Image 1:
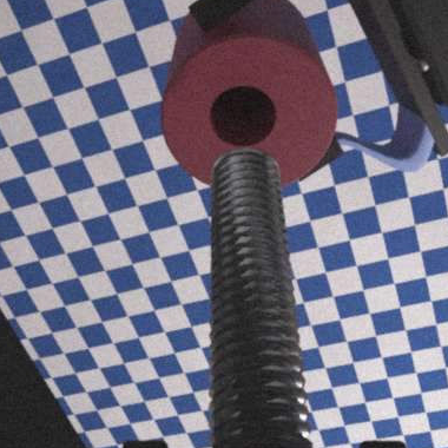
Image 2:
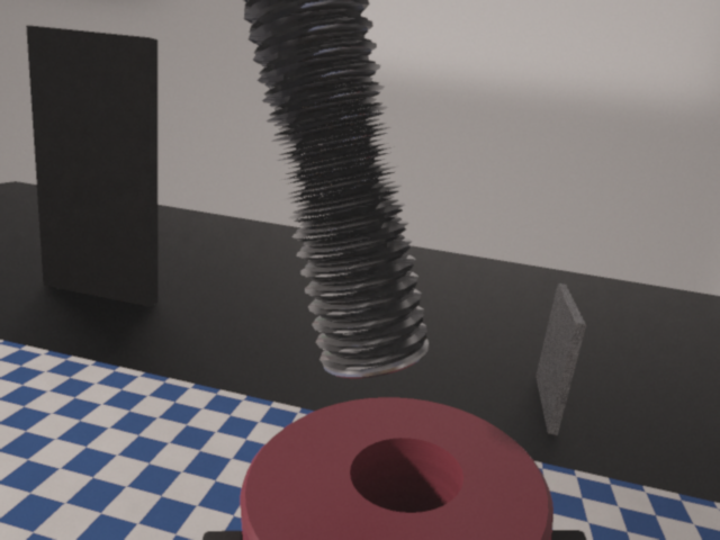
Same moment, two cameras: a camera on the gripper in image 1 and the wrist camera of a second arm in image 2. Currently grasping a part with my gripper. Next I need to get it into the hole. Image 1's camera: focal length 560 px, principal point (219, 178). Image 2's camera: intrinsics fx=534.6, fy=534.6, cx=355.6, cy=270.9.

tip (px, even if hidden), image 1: (245, 171)
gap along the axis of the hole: 2.22 cm
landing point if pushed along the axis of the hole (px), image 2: (376, 461)
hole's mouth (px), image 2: (406, 471)
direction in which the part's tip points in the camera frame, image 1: [-0.01, -0.70, 0.72]
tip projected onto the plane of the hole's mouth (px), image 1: (243, 135)
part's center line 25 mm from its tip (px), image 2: (348, 219)
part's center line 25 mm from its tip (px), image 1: (248, 239)

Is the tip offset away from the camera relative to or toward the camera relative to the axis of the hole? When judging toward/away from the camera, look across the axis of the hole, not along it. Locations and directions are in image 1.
away
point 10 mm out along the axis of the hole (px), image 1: (243, 132)
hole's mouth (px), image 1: (242, 117)
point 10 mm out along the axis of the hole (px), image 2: (407, 425)
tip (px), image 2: (376, 356)

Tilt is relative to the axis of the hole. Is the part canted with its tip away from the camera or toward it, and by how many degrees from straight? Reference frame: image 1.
Tip toward the camera, 12°

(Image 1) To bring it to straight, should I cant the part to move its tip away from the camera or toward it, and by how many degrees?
Tip away from the camera, 12°
